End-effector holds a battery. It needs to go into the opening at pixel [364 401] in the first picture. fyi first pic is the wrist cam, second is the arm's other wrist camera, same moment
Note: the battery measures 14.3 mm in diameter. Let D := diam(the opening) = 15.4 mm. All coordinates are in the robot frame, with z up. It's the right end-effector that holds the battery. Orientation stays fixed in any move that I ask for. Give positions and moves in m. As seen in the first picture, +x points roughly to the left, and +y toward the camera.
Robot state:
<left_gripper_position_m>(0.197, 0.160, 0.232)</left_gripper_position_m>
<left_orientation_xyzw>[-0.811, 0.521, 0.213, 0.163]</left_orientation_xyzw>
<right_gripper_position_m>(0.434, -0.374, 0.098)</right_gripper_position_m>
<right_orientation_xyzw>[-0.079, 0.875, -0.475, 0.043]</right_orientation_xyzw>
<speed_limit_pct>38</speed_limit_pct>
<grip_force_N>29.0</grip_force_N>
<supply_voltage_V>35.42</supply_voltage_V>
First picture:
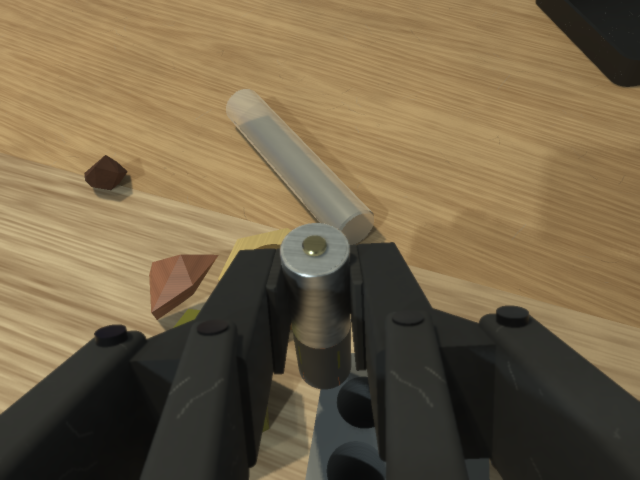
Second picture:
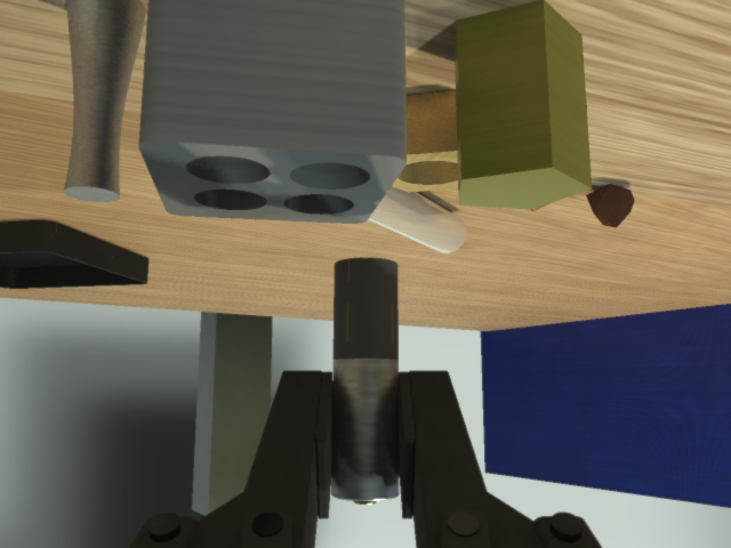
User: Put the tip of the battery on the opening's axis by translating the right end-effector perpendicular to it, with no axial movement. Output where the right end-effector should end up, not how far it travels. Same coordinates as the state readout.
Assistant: (0.423, -0.371, 0.098)
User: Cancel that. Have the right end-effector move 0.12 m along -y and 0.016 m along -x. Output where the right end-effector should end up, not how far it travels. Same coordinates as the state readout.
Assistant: (0.418, -0.494, 0.098)
